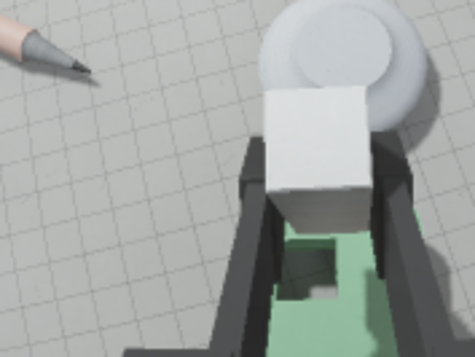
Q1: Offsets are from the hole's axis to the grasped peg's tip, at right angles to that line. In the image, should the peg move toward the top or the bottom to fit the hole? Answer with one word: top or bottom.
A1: bottom
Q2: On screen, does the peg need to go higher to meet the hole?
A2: No
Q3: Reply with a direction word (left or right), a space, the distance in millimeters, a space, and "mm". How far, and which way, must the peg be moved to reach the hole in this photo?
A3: left 8.5 mm
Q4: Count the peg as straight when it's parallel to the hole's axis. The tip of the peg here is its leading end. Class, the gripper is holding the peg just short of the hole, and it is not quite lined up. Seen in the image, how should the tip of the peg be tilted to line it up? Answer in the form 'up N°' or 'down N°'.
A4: down 5°
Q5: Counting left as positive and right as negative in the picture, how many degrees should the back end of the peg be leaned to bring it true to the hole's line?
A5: -2°
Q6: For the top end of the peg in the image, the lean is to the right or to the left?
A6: left
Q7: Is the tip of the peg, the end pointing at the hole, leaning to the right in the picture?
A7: Yes
